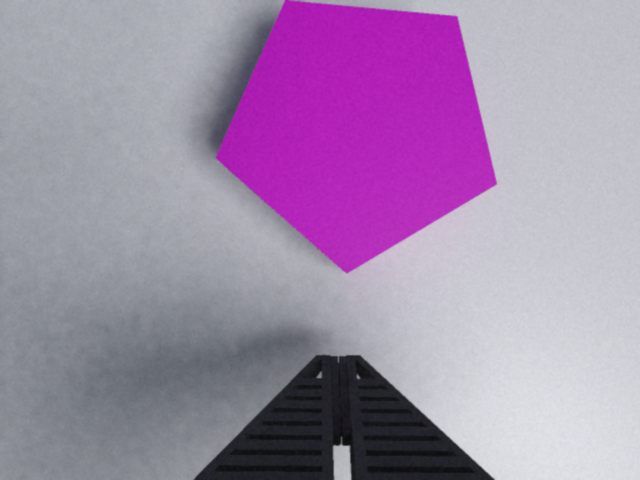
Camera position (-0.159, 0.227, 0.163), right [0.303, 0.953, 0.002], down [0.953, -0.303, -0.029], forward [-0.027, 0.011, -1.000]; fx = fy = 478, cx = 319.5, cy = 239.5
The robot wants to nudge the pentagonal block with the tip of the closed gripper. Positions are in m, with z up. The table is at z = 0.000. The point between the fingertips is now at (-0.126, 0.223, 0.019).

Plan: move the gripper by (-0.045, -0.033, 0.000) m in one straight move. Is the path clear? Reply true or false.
true
